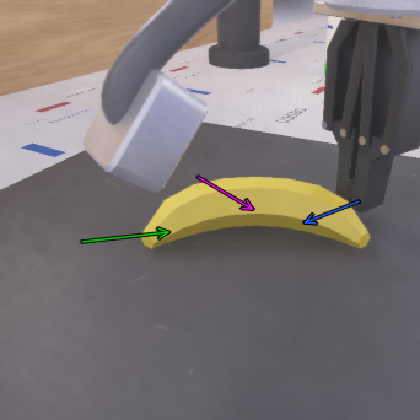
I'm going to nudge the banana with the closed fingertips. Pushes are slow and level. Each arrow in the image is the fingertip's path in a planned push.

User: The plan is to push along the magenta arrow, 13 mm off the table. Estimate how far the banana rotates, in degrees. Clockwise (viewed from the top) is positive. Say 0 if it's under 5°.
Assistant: -22
